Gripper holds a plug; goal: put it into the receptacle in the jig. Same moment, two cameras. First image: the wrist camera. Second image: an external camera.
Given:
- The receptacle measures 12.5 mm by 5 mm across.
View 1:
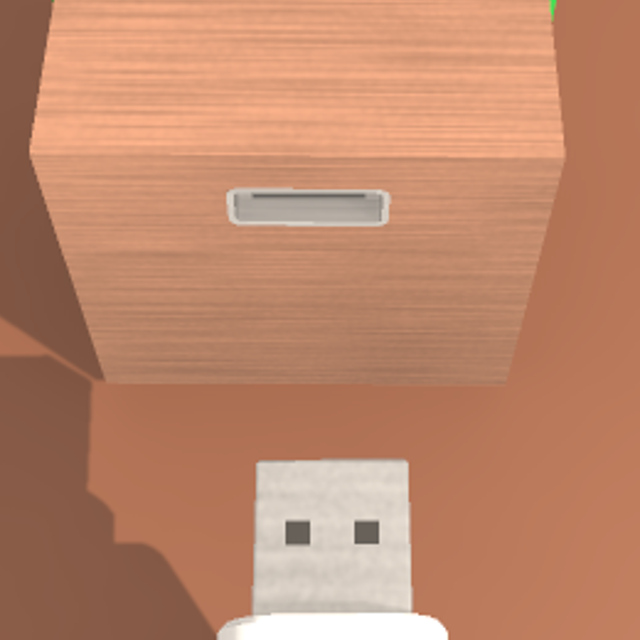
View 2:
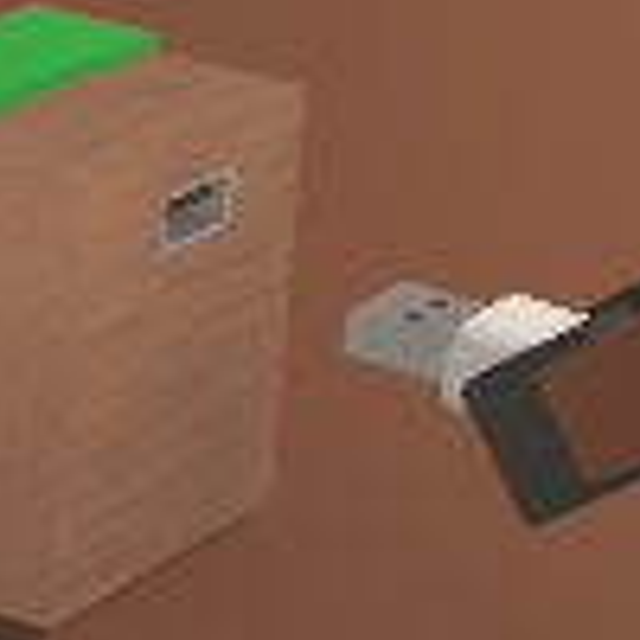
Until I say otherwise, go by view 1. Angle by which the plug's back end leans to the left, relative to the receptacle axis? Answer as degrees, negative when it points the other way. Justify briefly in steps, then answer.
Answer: Tip at x=332, y=466
10 mm back along its center line: x=332, y=597
If it were straight, that would be at x=330, y=595
The difference has a component of 1.7 px to the right
At about 13.08 px/mm, that's 1.7 / 13.08 = 0.1 mm
Its back end leans asin(0.1 / 10) = 1° that way, so its tip points to the left
Final answer: -1
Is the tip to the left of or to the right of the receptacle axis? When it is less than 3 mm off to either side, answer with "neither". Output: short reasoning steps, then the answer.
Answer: Tip at x=332, y=466, receptacle at x=308, y=207
Gap along the axis ≈ 19.9 mm
Pushed straight in, it lands at x=335, y=246
Its miss has a component of 27.3 px to the right
Scale that way ≈ 11.54 px/mm
Offset = 27.3 / 11.54 = 2.4 mm
Final answer: neither
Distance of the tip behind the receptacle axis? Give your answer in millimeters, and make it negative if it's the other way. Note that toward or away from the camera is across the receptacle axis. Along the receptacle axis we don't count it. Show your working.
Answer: View 1: tip at x=332, y=466, receptacle at x=308, y=207
View 2: tip at x=373, y=315, receptacle at x=195, y=210
Let g be the gap along the axis, d the offset away from view 1's camera, and s the offset to the right in view 1
s ≈ 2.4 mm
In view 1 it looks 20.7 mm out along the axis: 0.87 g + 0.5 d - 0.01 s = 20.7
In view 2 it looks 5.6 mm across the axis (down is positive): 0.93 d - 0.36 s = 5.6
Solving: g = 19.8 mm, d = 7.0 mm
Final answer: 7.0
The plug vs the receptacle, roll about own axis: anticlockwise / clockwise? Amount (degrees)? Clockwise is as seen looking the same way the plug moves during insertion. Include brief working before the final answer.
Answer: Across its tip, its midline runs from x=257, y=467 to x=406, y=466
Matched to the receptacle, that would run from x=257, y=467 to x=406, y=466
So it's rolled about 0°
Final answer: 0°
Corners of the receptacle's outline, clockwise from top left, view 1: x=232, y=192, x=383, y=193, x=381, y=222, x=236, y=221
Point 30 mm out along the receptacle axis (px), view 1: x=299, y=570
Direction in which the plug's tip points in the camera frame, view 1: [-0.02, -0.85, 0.53]
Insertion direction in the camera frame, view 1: [-0.01, -0.82, 0.58]
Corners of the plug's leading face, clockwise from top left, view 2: x=347, y=310, x=404, y=278, x=398, y=319, x=341, y=352
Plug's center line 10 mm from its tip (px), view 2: x=461, y=344
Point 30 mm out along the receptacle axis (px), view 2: x=457, y=279
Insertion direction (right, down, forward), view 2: [-0.90, -0.20, 0.39]
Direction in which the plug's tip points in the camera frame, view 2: [-0.90, -0.25, 0.36]
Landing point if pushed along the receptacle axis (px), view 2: x=202, y=269
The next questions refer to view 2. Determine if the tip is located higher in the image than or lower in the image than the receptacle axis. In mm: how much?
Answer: Lower, 5.5 mm
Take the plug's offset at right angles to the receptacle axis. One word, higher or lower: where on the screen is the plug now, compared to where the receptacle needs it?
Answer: lower
